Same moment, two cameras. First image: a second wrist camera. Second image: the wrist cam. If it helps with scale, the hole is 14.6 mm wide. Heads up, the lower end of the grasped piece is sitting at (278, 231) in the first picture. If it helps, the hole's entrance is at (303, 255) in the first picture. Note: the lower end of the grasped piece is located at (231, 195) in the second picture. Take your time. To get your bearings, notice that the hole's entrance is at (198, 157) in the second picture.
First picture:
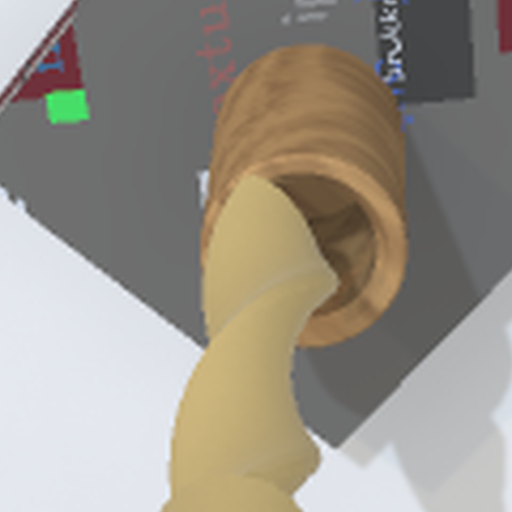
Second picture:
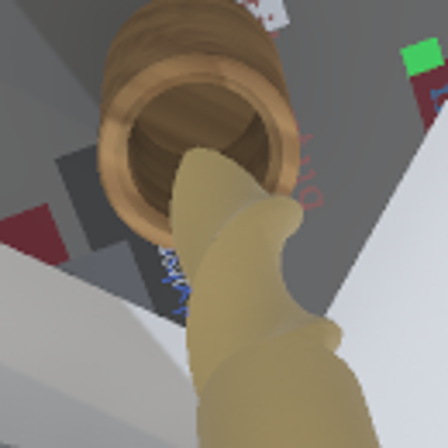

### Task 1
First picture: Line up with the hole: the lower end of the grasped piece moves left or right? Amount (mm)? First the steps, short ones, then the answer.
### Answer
Leading end at (278, 231), hole at (303, 255)
Gap along the axis ≈ 2.7 mm
Pushed straight in, it lands at (279, 219)
Its miss has a component of 26.4 px left
Scale that way ≈ 10.2 px/mm
Offset = 26.4 / 10.2 = 2.6 mm
=> Right, 2.6 mm
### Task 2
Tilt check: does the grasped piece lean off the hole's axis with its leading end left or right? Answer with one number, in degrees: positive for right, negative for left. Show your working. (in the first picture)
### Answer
Leading end at (278, 231)
30 mm back along its center line: (256, 383)
If it were straight, that would be at (267, 381)
The difference has a component of 10.9 px left
At about 11.5 px/mm, that's 10.9 / 11.5 = 0.9 mm
Its back end leans asin(0.9 / 30) = 2° that way, so its leading end points right
=> +2
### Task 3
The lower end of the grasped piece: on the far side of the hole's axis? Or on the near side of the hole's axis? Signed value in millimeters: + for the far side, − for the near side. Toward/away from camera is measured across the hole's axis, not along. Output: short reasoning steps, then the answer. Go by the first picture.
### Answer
The first picture: leading end at (278, 231), hole at (303, 255)
The second picture: leading end at (231, 195), hole at (198, 157)
Let g be the gap along the axis, d the offset away from the first picture's camera, and s the offset to the right in the first picture
s ≈ -2.6 mm
In the first picture it looks -2.1 mm out along the axis: 0.43 g + 0.9 d + 0.01 s = -2.1
In the second picture it looks 4.0 mm out along the axis: 0.29 g - 0.95 d + 0.09 s = 4.0
Solving: g = 2.7 mm, d = -3.6 mm
=> -3.6
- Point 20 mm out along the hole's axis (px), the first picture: (298, 351)
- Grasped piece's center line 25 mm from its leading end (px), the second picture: (249, 279)
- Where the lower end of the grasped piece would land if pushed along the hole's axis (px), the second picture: (230, 187)
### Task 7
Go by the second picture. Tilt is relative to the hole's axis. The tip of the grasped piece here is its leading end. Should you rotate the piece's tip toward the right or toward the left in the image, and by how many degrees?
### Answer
Toward the right, 2°
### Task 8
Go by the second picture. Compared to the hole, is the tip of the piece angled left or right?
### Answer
Left.
